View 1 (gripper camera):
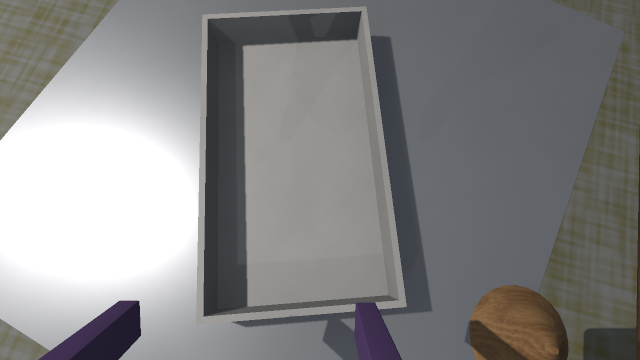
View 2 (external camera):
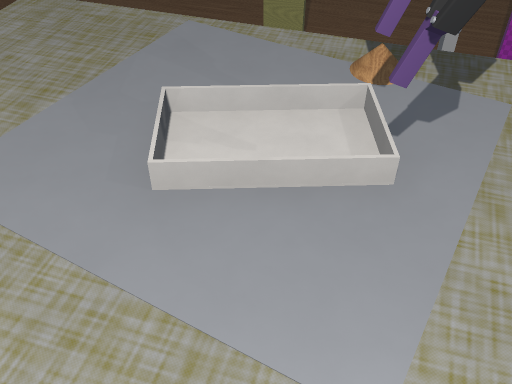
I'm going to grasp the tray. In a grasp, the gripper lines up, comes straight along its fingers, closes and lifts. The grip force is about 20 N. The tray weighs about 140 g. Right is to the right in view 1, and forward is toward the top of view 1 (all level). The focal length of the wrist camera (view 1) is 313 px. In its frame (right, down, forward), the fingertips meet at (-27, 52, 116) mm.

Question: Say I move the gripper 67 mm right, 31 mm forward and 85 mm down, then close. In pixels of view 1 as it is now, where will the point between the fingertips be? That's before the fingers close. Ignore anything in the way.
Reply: (379, 244)

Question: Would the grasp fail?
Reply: No.

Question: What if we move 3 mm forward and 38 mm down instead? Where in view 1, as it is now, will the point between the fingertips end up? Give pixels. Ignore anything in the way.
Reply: (264, 299)

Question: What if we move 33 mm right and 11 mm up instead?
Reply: (339, 325)

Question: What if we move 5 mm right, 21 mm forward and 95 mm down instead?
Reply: (286, 261)
